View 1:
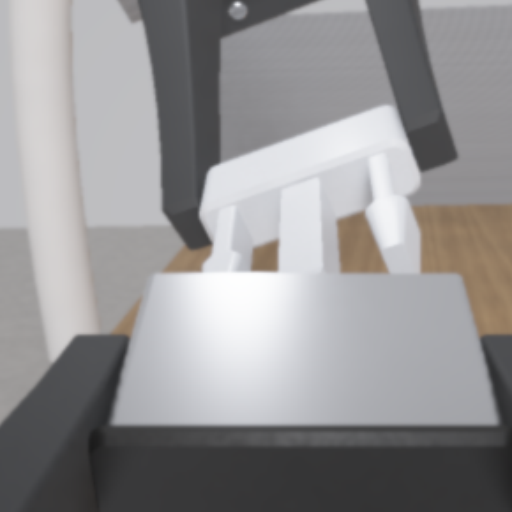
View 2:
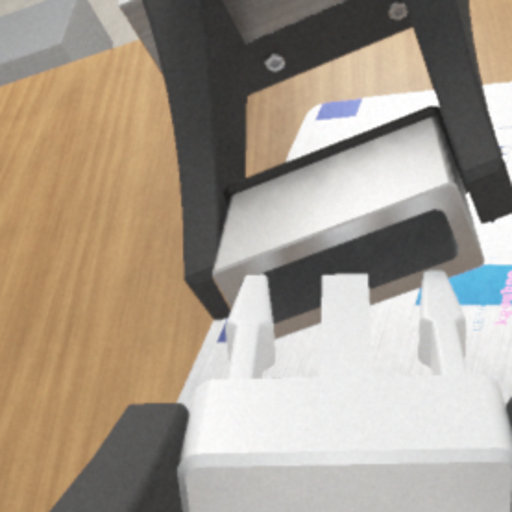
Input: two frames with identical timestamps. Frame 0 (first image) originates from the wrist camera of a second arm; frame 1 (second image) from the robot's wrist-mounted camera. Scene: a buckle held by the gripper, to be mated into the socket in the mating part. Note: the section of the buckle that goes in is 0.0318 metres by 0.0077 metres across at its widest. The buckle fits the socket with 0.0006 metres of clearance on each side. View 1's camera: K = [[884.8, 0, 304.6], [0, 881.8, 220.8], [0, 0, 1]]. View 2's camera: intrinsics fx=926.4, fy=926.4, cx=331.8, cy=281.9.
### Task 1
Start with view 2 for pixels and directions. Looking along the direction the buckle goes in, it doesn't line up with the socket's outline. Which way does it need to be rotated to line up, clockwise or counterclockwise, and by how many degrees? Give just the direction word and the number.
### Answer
counterclockwise 21.3
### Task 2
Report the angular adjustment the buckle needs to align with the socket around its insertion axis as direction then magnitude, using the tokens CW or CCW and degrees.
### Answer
CCW 21.3
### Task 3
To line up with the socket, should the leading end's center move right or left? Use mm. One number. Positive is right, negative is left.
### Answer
0.4
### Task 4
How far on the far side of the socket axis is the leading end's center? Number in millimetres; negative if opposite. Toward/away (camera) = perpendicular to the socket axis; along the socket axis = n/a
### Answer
1.0
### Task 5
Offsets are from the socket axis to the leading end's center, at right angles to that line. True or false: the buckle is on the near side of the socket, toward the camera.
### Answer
False
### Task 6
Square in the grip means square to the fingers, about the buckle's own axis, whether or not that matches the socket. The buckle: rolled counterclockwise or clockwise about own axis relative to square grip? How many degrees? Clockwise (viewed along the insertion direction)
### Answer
0.0°
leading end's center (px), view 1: (310, 298)
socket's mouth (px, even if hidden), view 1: (305, 320)
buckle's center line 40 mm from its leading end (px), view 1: (308, 165)
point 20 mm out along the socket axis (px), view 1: (305, 240)
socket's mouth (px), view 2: (348, 269)
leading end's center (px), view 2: (345, 296)
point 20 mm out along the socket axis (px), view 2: (349, 342)
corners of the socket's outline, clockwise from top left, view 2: (235, 282), (442, 205), (462, 256), (260, 328)
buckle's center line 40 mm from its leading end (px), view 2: (349, 483)
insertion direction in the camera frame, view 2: [0.01, -0.49, 0.87]
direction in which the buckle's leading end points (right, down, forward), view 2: [0.00, -0.48, 0.87]
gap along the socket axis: 6.2 mm
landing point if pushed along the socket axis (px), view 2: (345, 275)
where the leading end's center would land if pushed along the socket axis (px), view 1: (311, 325)
